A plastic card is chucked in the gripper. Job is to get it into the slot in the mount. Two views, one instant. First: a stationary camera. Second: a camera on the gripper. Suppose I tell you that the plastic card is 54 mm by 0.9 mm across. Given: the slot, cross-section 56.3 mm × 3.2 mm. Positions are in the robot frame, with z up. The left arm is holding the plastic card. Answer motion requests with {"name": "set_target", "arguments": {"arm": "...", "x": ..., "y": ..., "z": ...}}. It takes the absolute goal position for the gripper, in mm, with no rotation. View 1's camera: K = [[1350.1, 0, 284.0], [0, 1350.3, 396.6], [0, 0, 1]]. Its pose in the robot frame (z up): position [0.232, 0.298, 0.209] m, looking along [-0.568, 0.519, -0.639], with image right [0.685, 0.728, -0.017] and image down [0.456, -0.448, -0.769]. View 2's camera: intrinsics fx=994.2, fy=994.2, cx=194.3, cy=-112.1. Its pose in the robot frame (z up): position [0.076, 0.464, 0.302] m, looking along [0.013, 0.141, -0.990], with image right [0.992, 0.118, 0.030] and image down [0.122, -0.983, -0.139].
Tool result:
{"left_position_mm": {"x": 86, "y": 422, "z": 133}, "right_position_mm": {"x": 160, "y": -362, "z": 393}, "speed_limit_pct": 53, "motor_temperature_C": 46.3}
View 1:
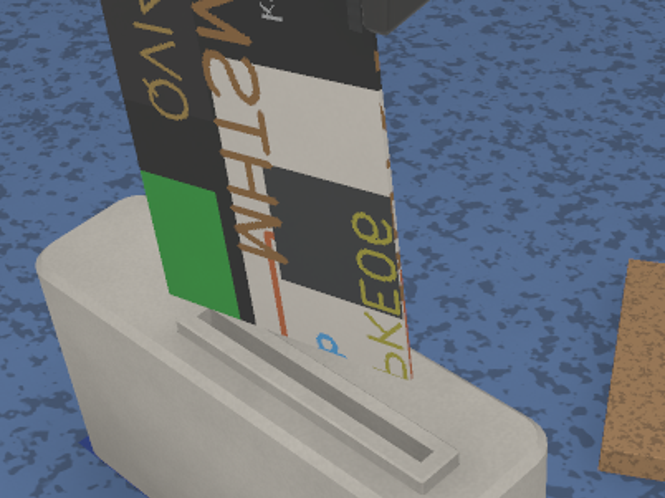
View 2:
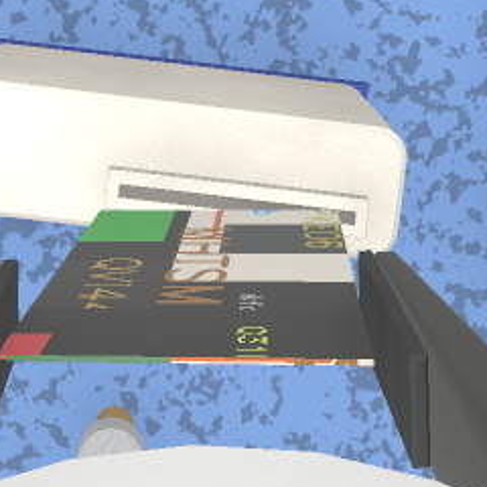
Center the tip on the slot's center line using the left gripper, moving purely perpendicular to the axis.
{"name": "set_target", "arguments": {"arm": "left", "x": 91, "y": 422, "z": 133}}

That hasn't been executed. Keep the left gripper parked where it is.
{"name": "set_target", "arguments": {"arm": "left", "x": 86, "y": 422, "z": 133}}
